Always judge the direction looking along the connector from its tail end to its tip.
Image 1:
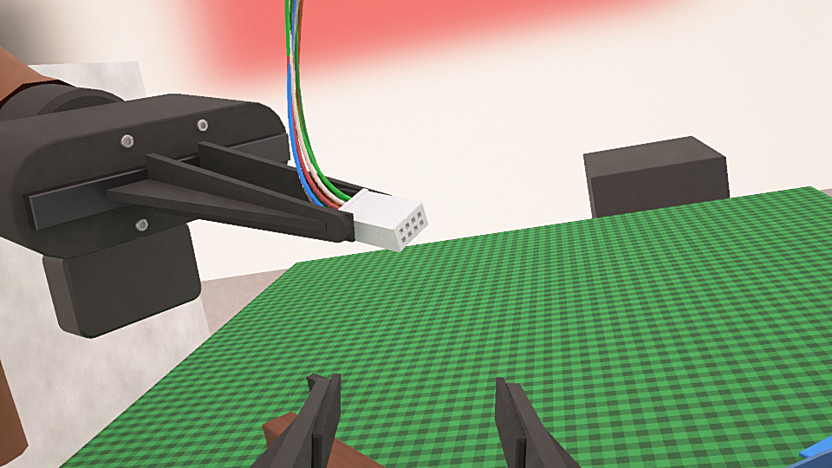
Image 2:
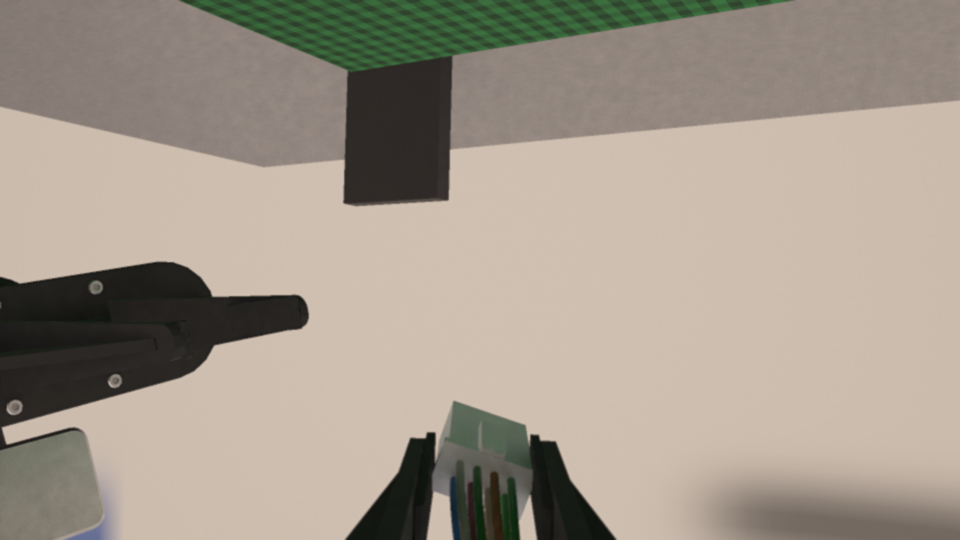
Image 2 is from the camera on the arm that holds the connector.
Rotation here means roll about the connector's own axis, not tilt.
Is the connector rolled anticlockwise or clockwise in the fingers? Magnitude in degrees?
Clockwise, 18°
